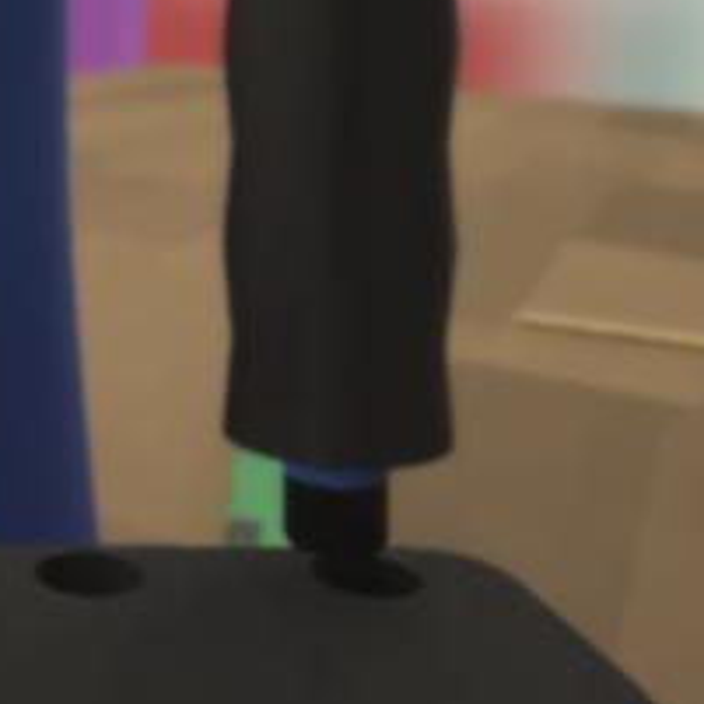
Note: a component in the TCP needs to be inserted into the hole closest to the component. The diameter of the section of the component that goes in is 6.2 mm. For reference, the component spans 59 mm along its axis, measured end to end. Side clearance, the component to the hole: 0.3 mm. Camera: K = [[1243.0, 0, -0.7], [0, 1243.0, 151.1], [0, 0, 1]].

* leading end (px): (335, 539)
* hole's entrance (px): (366, 574)
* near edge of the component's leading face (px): (333, 559)
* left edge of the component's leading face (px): (282, 534)
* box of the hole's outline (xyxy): [310, 553, 423, 597]
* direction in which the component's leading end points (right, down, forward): [0.01, 1.00, 0.08]
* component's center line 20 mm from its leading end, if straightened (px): (351, 211)
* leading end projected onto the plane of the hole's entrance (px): (332, 584)
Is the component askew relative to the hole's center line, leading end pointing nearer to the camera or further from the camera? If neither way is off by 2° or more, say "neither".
neither
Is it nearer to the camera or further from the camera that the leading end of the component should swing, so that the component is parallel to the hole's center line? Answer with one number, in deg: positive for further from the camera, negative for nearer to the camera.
-1
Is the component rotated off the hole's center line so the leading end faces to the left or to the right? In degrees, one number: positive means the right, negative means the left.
2
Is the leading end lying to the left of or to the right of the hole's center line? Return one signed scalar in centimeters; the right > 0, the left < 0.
-0.19
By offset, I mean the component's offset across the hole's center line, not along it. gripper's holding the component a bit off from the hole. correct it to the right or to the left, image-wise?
to the right
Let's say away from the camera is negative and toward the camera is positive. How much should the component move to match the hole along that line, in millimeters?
-2.2 mm
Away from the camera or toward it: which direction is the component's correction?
Away from the camera.
